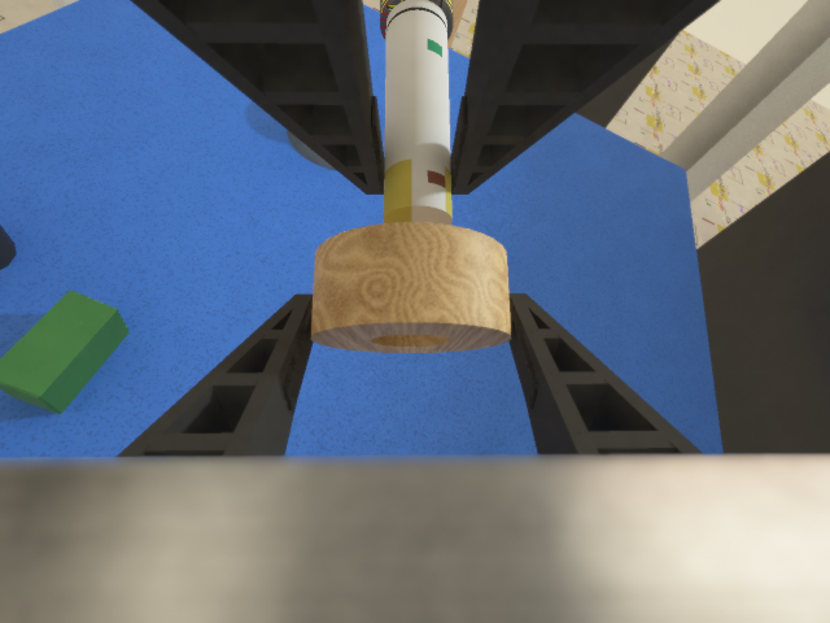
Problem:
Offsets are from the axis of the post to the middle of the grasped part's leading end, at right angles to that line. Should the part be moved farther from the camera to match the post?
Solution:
No
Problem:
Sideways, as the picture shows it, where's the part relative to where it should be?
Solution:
Too far left
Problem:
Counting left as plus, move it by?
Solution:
-1.8 mm
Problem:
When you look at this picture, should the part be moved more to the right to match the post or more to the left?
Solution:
right
